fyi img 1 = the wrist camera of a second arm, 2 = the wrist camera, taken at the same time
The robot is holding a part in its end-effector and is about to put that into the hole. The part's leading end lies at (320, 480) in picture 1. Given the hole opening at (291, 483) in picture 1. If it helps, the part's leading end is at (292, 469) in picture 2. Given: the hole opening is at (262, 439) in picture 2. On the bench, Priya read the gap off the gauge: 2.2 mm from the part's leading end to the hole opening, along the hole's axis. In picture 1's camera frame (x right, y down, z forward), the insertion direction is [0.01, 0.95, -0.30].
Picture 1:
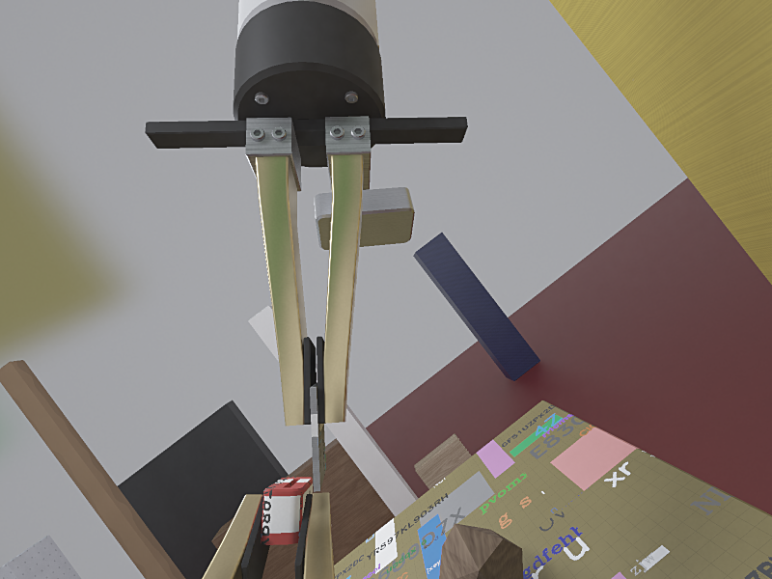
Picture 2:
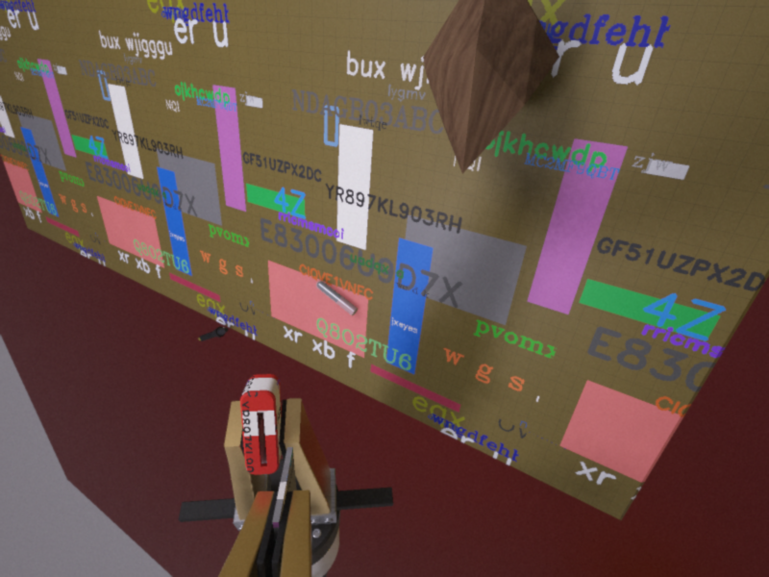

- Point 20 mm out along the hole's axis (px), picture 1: (294, 425)
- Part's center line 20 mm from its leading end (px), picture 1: (317, 419)
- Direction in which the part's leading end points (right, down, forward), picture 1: [0.06, 0.99, -0.13]
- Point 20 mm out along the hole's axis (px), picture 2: (252, 473)
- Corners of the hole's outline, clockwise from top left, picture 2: (256, 412), (263, 411), (267, 466), (260, 466)
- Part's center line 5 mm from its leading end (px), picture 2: (290, 479)
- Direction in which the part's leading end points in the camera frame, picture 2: [-0.06, -0.42, 0.91]
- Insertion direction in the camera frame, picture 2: [-0.12, -0.26, 0.96]
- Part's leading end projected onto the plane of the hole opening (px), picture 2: (292, 465)
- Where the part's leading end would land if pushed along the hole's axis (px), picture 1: (320, 487)

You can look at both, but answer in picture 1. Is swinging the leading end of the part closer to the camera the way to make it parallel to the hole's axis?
Yes

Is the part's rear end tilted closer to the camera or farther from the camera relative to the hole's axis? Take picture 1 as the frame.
Closer

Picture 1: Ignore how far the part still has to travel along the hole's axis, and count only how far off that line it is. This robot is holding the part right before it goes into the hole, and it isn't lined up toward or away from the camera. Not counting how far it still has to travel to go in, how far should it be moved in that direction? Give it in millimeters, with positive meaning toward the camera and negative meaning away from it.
-14 mm

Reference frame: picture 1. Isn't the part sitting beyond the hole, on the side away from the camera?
No

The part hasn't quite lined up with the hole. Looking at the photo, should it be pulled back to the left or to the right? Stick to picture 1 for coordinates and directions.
It should be pulled back to the left.

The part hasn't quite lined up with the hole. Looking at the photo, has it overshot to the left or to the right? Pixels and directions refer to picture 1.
It has overshot to the right.

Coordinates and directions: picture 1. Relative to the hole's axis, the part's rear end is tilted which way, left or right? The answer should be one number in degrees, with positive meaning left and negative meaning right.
4

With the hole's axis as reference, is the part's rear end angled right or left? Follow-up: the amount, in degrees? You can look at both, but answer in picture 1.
4° left
